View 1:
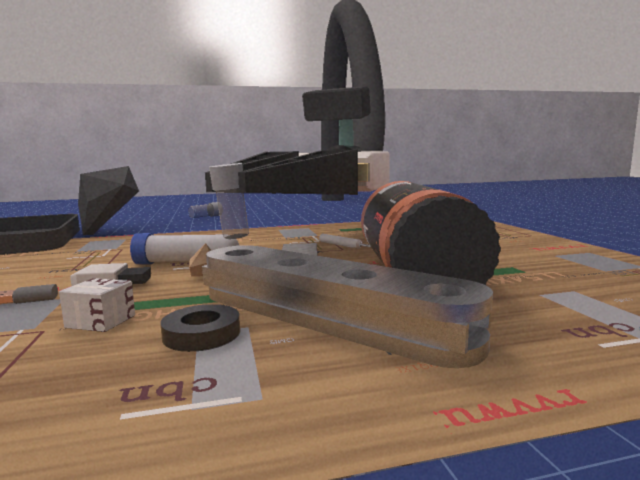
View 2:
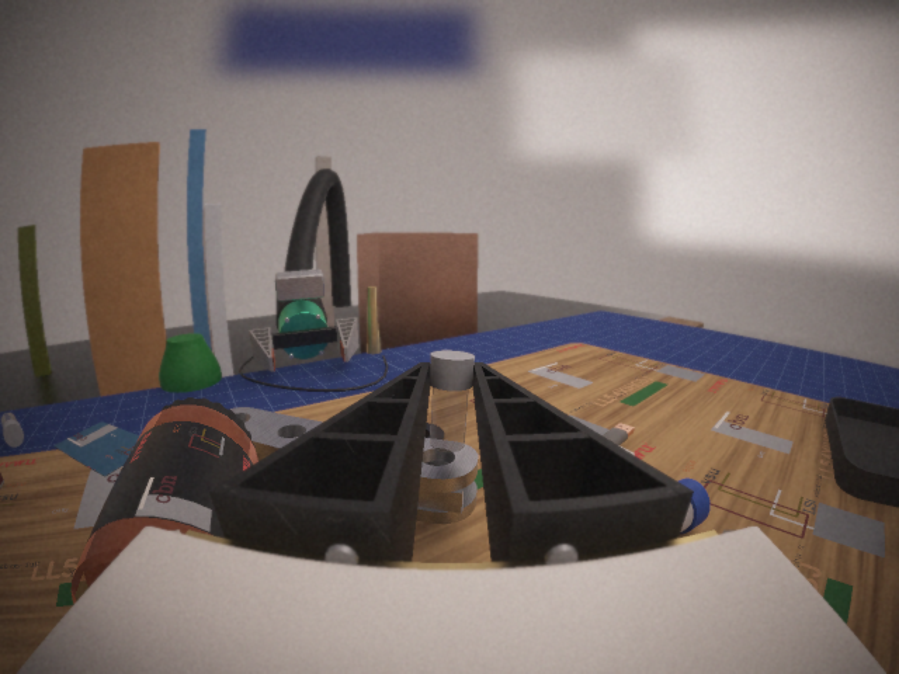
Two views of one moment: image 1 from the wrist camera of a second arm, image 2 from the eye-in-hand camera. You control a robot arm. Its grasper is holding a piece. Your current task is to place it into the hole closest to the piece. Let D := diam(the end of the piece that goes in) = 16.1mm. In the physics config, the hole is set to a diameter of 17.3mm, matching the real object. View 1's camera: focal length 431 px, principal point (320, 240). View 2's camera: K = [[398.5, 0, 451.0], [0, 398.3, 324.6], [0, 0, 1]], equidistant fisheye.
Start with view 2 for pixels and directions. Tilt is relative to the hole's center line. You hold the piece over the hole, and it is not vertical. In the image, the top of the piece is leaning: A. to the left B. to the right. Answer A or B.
B

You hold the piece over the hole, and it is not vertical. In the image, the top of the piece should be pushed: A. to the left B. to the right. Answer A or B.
A

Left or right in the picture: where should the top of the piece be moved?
Left

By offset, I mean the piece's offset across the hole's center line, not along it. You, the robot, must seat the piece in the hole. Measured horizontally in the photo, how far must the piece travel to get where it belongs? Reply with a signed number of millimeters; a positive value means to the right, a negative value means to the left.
-4.6 mm

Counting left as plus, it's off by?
-4.6 mm

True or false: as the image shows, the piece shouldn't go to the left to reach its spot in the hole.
False

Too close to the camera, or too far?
Too close.

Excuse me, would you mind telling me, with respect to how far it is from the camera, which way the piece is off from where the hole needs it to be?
Too near the camera

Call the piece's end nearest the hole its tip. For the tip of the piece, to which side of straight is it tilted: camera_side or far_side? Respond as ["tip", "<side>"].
["tip", "camera_side"]
